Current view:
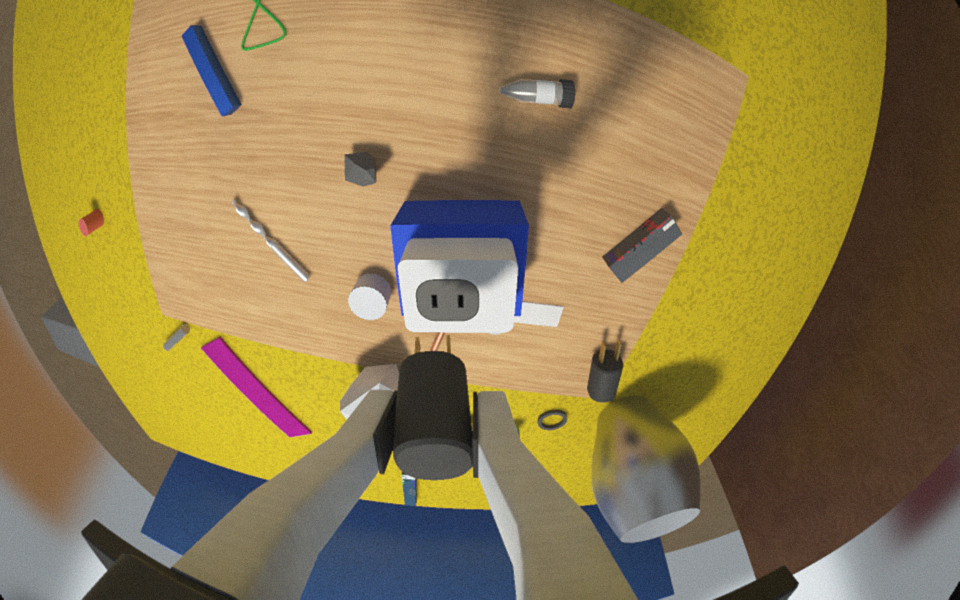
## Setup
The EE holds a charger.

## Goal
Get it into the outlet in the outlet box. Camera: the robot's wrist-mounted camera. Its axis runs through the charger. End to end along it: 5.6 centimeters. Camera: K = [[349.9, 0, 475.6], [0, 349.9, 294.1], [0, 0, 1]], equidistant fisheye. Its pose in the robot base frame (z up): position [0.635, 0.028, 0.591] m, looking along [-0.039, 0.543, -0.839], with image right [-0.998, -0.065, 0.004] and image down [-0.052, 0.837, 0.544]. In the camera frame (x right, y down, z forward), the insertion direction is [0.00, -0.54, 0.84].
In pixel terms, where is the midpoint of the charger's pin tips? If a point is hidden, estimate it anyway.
(433, 340)
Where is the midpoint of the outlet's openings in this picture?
(447, 301)
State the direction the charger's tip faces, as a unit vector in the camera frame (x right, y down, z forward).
[-0.09, -0.58, 0.81]
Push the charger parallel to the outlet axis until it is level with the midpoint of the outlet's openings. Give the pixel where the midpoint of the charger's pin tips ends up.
(439, 301)
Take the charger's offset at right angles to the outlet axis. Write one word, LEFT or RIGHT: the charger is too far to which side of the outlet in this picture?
LEFT
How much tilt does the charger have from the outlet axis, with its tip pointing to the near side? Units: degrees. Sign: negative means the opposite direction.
2
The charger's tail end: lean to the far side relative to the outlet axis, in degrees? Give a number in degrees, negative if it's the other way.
2
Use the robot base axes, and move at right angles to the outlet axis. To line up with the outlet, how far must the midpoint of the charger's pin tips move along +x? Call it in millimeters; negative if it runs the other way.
-4.1
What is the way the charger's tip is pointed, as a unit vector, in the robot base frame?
[0.09, -0.04, -1.00]
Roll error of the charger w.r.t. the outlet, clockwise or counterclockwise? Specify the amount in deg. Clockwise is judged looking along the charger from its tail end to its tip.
1° counterclockwise
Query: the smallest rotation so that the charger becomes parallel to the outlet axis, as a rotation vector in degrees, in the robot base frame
[2, 5, 0]
